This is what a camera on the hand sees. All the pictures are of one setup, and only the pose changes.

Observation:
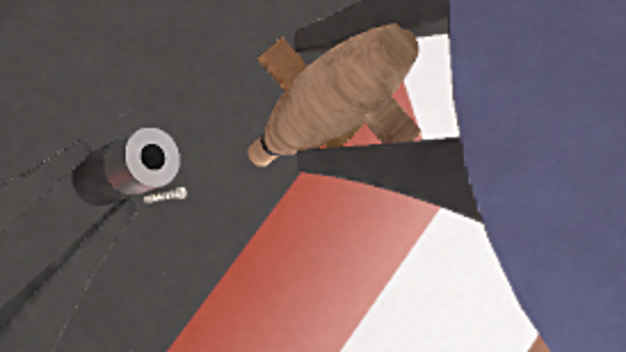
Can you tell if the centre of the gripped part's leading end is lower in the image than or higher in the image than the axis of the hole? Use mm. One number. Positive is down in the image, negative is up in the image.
+5.8
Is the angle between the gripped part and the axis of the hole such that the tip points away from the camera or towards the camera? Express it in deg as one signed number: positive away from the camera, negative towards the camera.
+3
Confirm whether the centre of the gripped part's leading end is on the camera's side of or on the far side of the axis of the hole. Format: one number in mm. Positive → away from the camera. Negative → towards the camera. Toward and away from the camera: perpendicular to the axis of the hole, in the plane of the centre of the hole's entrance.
+7.0
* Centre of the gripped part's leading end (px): (259, 154)

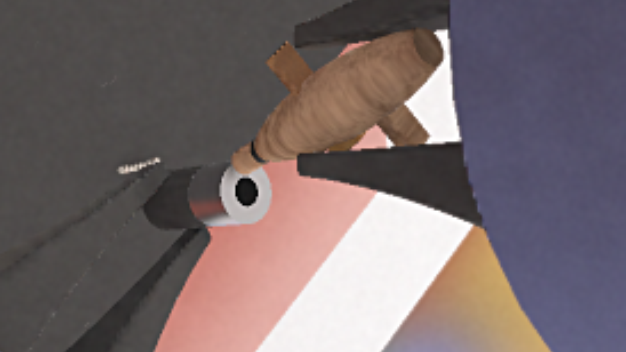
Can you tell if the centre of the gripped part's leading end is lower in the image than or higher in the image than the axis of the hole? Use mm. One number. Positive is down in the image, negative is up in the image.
-4.8
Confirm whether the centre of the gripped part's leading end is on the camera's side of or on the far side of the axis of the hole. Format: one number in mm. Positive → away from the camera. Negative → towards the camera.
-1.0
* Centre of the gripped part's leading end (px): (242, 163)

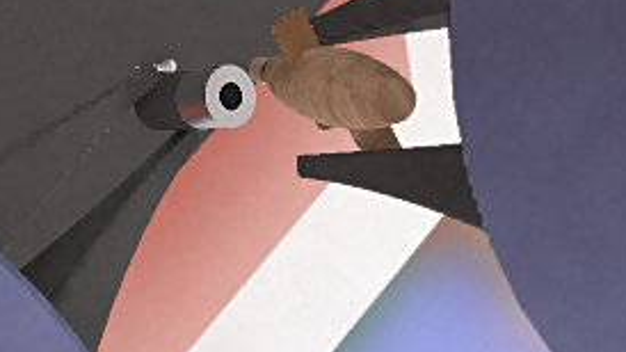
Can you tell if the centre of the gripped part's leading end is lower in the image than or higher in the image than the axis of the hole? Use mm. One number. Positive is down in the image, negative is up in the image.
-4.1
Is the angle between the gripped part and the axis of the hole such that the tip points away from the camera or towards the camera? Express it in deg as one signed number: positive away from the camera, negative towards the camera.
+14
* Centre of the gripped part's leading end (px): (259, 69)

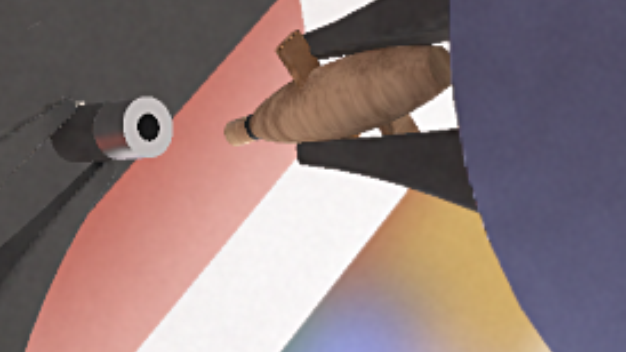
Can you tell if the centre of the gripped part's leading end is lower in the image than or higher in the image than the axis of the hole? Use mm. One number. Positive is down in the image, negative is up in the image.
+2.5
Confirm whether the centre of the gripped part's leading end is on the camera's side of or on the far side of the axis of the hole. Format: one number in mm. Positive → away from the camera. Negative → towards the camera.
+2.0
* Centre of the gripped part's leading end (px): (233, 133)
